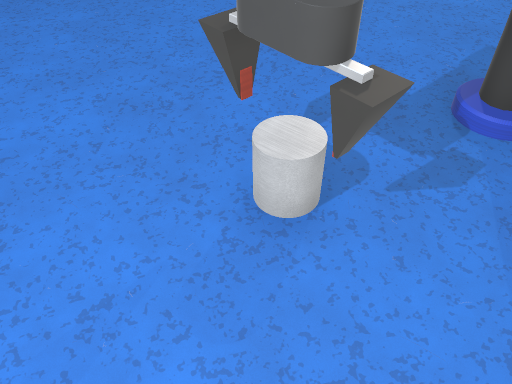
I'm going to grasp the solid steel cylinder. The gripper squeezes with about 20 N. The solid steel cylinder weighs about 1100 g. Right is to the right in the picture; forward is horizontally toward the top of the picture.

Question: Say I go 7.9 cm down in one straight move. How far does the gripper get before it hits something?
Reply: About 6.8 cm
